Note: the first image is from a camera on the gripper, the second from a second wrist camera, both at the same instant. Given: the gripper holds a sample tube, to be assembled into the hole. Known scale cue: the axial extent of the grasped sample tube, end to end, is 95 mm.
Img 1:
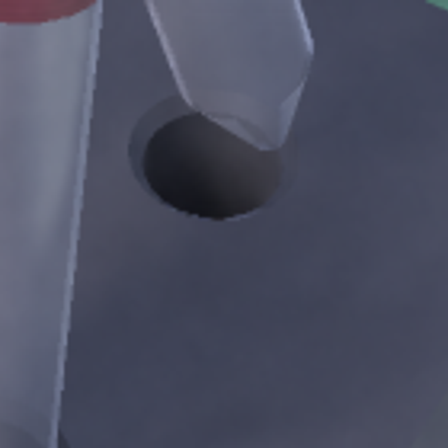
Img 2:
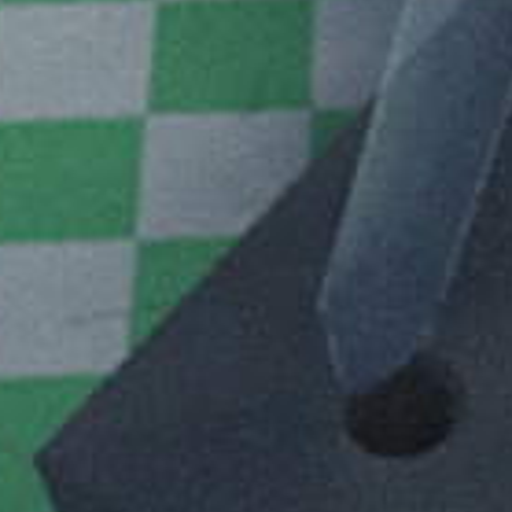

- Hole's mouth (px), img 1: (214, 153)
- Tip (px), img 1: (270, 137)
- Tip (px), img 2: (353, 385)
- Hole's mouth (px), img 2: (398, 405)
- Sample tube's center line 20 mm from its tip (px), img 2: (416, 190)
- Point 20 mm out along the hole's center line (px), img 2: (364, 216)
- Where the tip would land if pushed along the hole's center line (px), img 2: (356, 401)
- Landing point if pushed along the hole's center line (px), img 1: (266, 157)

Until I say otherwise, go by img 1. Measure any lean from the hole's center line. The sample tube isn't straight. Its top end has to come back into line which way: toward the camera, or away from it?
away

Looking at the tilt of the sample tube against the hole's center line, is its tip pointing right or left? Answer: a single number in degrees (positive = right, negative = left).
18

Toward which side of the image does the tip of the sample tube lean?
Right
